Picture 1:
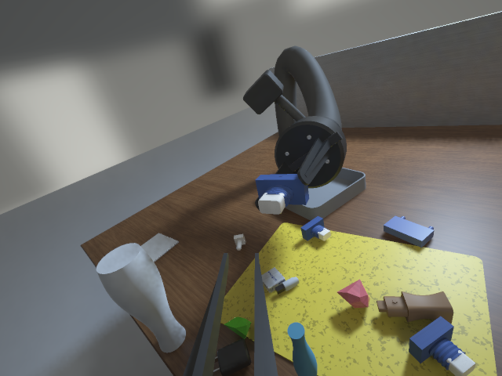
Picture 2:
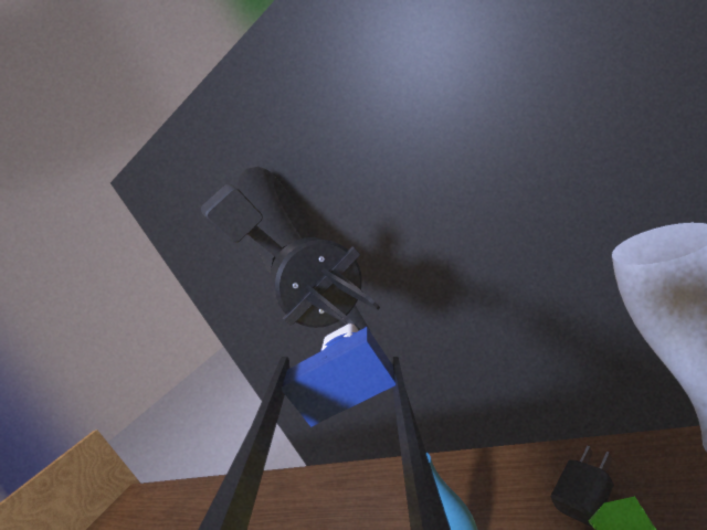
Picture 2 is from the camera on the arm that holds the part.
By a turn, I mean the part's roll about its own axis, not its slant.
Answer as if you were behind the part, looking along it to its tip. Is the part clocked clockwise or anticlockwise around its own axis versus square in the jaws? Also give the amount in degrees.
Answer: Anticlockwise, 32°
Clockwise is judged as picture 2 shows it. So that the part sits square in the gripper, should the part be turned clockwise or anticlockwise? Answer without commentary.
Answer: Clockwise
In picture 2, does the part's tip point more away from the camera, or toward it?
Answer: Away
